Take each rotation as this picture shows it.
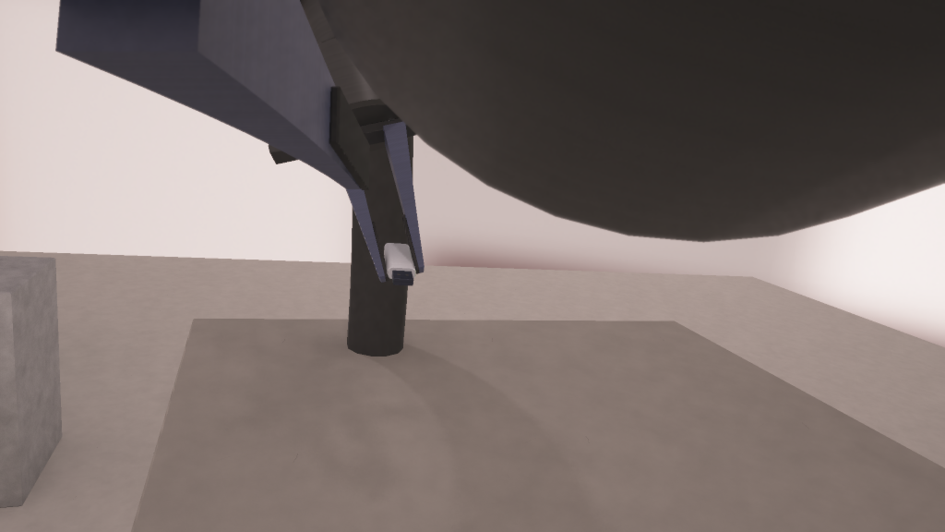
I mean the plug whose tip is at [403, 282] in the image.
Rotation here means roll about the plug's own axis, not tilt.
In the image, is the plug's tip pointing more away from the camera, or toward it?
Toward
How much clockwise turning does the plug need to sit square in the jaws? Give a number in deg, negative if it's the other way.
-17
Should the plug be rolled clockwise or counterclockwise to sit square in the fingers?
Counterclockwise
